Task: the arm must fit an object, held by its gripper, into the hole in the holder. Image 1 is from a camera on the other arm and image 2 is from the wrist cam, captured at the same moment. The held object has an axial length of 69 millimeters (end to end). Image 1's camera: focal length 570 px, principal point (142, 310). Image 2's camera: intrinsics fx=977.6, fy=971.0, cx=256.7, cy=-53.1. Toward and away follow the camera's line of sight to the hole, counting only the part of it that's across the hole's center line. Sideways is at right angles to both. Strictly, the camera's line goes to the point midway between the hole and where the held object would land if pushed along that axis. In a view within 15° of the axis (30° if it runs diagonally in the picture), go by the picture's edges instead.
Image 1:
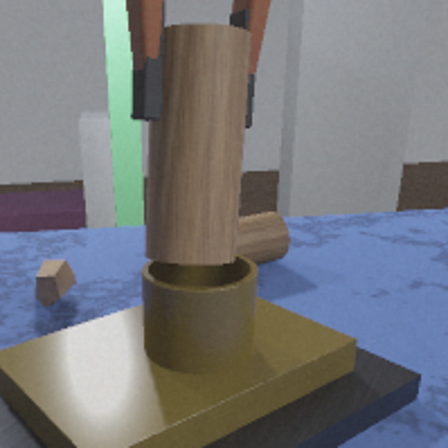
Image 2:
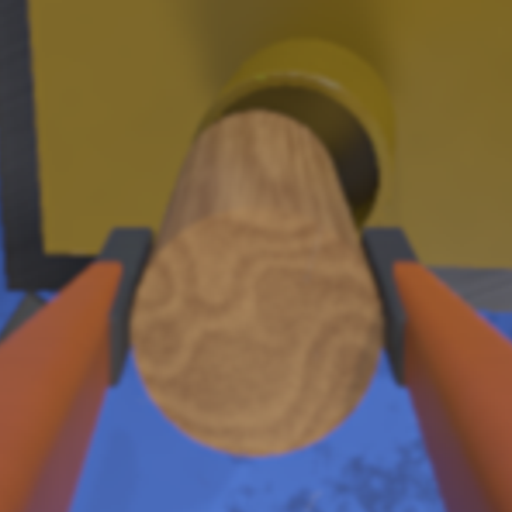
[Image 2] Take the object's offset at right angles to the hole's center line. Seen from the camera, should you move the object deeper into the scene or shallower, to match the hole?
Shallower
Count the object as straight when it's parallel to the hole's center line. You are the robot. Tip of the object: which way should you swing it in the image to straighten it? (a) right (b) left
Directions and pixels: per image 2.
a
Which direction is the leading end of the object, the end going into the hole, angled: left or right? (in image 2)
left
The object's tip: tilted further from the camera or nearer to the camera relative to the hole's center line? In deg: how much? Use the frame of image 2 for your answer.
9.9° further
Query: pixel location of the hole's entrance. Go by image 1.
(199, 267)
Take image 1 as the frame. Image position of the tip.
(189, 257)
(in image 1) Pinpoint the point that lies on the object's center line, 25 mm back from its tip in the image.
(193, 181)
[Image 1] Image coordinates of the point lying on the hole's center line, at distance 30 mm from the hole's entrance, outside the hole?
(199, 181)
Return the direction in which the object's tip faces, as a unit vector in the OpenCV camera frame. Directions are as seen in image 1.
[-0.03, 0.97, 0.24]
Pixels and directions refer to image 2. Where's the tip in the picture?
(257, 190)
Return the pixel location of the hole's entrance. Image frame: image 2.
(289, 172)
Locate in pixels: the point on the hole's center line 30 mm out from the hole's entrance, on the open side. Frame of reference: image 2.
(265, 234)
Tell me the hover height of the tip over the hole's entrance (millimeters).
5.7
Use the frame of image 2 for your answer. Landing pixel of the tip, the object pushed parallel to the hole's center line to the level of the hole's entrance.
(261, 180)
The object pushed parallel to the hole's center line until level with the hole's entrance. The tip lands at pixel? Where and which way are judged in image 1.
(189, 272)
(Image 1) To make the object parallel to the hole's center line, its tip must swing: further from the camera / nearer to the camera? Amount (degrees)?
11.1° further
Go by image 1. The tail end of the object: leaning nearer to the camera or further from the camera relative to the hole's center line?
further
